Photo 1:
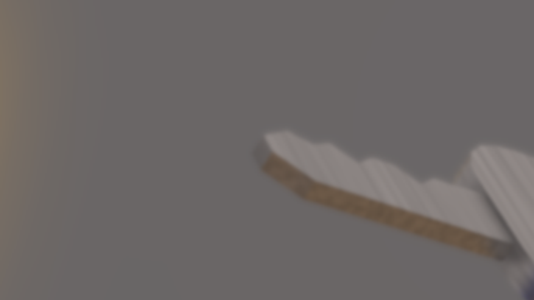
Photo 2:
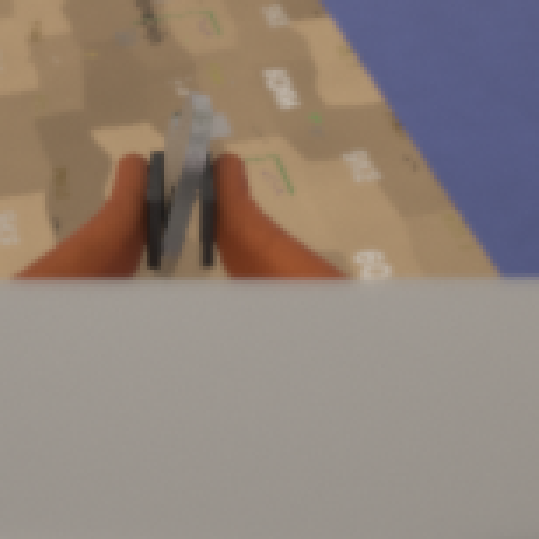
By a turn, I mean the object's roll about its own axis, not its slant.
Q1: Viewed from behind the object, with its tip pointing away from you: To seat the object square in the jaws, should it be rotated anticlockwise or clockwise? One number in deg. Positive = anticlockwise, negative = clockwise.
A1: 15

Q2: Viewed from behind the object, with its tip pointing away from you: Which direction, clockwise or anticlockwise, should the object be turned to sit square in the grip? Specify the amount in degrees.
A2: anticlockwise, 15 degrees
